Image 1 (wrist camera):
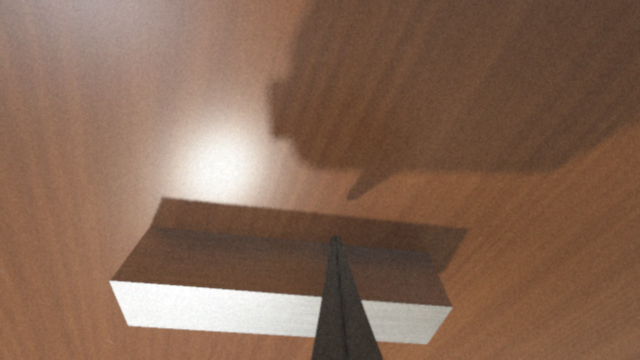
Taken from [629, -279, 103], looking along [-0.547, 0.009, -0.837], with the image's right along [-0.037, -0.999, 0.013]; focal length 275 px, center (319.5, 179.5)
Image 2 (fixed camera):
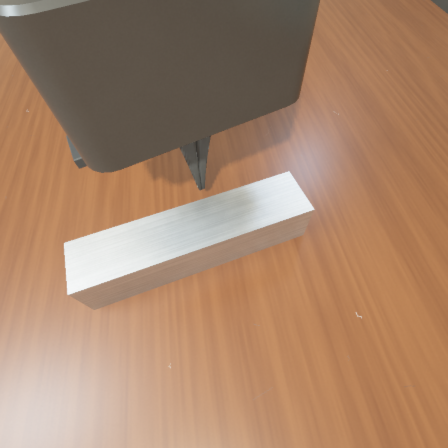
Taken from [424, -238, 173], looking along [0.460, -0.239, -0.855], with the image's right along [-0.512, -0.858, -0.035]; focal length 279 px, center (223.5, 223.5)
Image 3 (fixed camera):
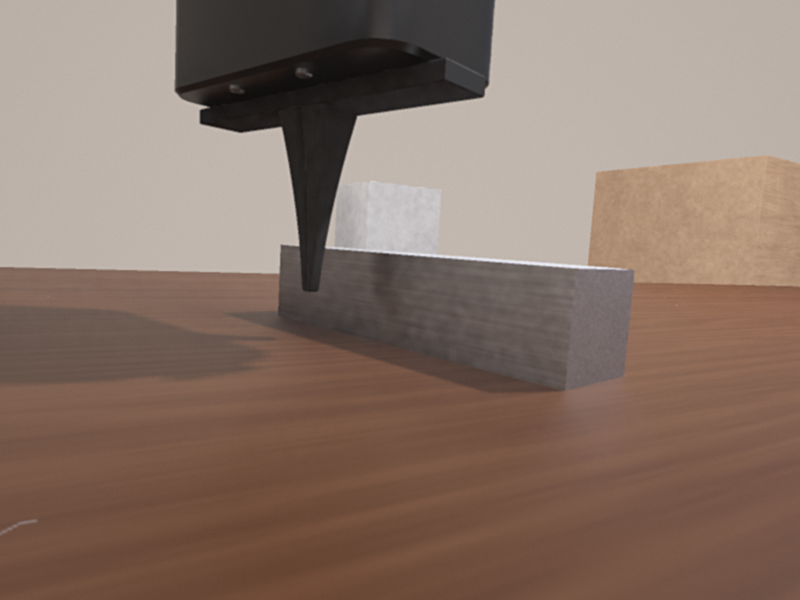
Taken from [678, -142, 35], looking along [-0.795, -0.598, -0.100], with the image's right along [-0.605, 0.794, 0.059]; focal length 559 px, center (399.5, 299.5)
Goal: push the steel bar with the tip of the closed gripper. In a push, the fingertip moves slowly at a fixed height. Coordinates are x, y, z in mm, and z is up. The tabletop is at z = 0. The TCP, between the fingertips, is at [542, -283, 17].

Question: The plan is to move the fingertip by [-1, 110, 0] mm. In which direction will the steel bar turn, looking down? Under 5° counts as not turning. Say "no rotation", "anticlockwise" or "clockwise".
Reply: no rotation

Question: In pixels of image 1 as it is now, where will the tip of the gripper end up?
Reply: [85, 249]

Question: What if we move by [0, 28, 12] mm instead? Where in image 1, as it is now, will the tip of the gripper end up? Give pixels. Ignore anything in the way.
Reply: [266, 263]

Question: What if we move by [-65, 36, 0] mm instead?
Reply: [272, 323]
